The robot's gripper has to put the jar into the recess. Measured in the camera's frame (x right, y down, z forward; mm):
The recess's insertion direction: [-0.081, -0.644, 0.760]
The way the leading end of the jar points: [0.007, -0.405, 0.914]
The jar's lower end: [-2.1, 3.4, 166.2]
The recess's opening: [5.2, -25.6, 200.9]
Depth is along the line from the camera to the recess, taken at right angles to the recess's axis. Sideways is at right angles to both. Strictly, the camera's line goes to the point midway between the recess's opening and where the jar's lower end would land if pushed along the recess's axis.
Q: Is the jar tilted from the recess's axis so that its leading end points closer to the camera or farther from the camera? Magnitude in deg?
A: farther, 16.9°
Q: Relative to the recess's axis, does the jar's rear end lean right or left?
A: left
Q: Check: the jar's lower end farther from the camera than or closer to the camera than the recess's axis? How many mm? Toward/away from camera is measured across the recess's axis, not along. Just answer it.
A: closer, 2 mm
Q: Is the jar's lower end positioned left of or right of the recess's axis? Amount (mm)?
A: left, 11 mm
